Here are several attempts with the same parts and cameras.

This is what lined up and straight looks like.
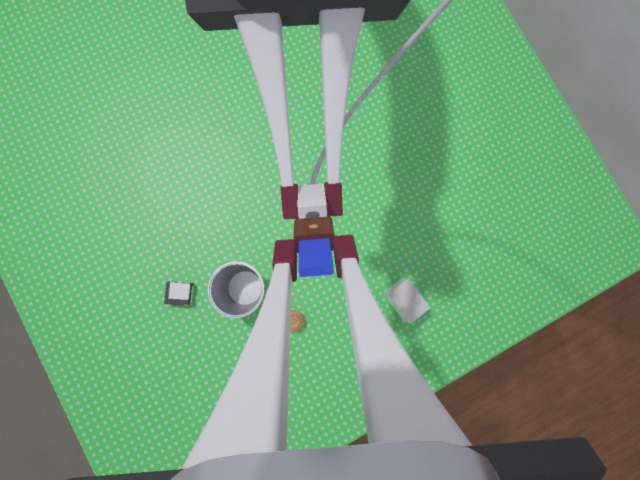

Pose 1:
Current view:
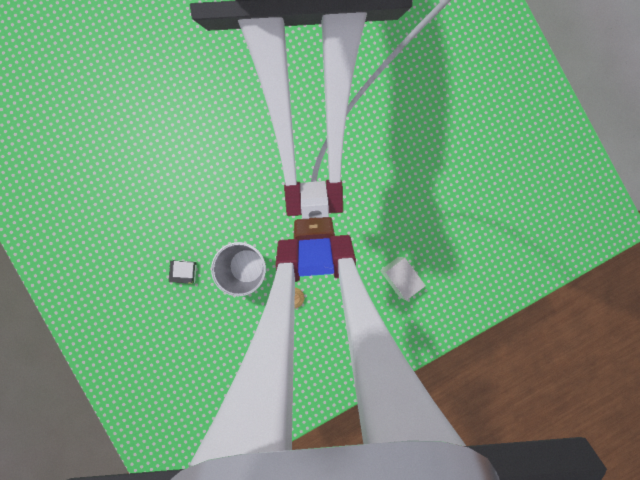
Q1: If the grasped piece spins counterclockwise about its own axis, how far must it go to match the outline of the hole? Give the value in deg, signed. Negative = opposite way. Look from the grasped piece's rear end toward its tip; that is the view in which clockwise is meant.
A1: 0

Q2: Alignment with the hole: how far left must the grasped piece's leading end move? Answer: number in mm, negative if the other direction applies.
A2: -1.1

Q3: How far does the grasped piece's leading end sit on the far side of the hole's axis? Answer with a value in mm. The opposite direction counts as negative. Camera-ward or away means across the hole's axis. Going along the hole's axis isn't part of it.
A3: -4.5

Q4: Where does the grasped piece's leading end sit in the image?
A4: [313, 221]

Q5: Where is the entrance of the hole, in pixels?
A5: [315, 214]

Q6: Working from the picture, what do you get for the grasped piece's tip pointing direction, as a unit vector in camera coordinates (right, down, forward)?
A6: [-0.04, -0.49, 0.87]

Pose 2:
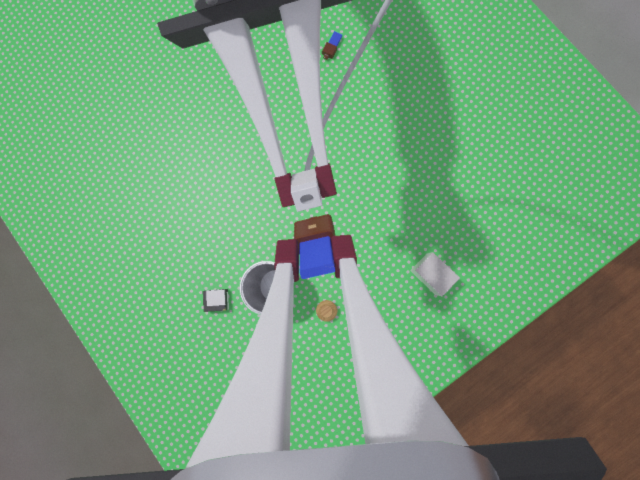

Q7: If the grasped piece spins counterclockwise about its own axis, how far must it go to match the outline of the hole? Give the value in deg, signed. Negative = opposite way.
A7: 1

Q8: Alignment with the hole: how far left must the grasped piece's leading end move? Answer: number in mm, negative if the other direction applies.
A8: 2.7

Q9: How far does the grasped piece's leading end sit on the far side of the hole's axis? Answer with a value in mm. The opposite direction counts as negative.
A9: 2.4

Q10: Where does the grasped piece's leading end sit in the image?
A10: [314, 220]

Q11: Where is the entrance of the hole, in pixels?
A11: [306, 199]

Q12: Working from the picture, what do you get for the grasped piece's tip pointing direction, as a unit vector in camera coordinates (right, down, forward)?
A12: [-0.04, -0.51, 0.86]

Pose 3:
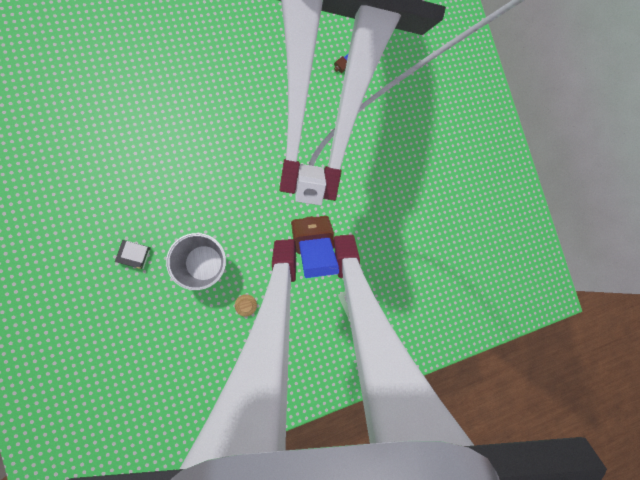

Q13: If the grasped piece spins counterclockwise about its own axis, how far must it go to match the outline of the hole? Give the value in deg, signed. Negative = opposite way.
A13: -14

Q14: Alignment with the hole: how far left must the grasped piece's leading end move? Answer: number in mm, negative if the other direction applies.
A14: -1.1

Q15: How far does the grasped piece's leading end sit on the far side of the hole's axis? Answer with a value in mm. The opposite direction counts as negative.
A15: 5.9

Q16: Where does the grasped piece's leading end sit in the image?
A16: [309, 220]

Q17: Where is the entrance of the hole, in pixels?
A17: [310, 193]

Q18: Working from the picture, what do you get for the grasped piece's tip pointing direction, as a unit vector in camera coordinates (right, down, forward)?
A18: [-0.14, -0.52, 0.85]

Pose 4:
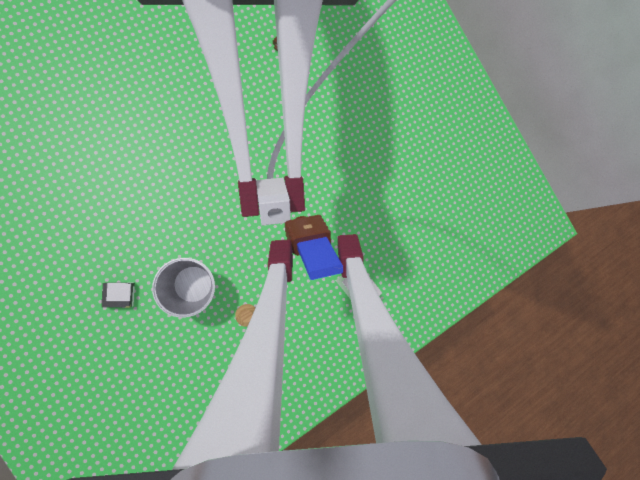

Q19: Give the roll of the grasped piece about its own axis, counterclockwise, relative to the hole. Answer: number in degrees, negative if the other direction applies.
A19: 3

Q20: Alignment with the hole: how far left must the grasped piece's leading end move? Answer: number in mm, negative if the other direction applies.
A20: 9.8

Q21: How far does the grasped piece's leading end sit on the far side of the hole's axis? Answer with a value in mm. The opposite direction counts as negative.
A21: 6.2

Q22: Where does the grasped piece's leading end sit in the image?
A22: [300, 220]

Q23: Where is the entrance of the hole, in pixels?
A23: [275, 213]

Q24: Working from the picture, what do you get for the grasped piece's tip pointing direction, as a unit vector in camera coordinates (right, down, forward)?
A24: [-0.28, -0.53, 0.80]

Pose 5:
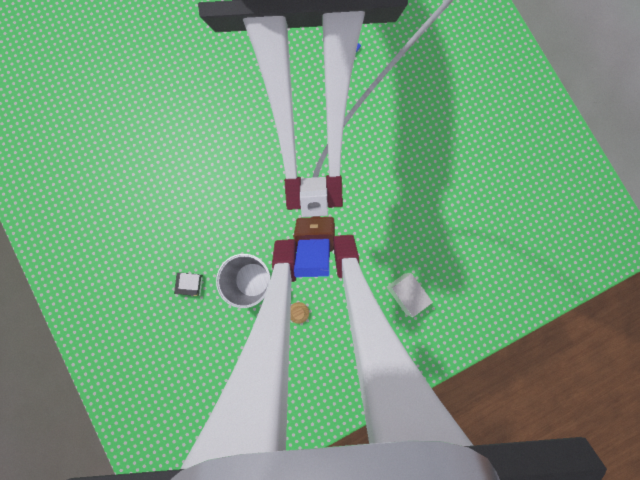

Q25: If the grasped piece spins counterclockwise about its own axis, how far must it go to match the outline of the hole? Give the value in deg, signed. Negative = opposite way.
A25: 0

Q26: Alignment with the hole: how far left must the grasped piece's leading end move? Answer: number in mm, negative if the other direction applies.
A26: 0.8

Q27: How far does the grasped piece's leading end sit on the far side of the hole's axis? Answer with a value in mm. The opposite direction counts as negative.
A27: -1.5

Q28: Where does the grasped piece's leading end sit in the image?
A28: [316, 220]

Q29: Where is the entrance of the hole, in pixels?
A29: [314, 206]

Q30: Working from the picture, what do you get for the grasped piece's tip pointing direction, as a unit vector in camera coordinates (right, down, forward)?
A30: [0.03, -0.53, 0.85]

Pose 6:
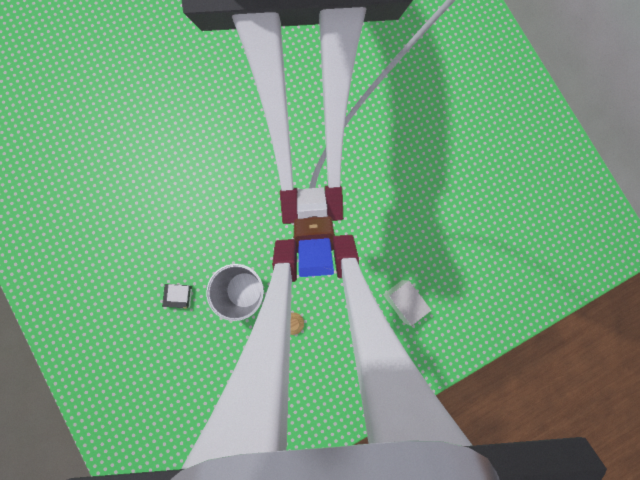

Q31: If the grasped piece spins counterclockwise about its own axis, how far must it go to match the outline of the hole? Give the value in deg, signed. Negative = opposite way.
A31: 0

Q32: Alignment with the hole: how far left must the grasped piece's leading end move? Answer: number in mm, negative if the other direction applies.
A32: 0.1

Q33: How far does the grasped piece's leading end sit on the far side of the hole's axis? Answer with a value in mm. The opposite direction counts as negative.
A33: -0.1

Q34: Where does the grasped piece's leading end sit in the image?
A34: [313, 221]

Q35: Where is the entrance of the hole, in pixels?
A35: [313, 220]

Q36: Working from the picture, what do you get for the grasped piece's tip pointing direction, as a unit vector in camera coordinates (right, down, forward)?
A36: [-0.04, -0.51, 0.86]
